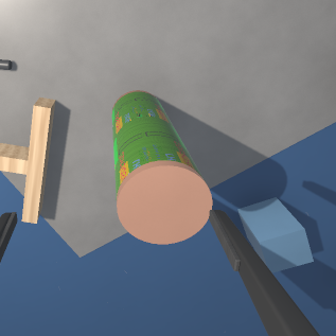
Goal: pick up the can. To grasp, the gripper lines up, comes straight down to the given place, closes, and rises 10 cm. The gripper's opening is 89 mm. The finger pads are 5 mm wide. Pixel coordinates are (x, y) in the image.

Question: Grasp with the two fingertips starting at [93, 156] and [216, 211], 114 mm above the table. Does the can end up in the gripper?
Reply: Yes.
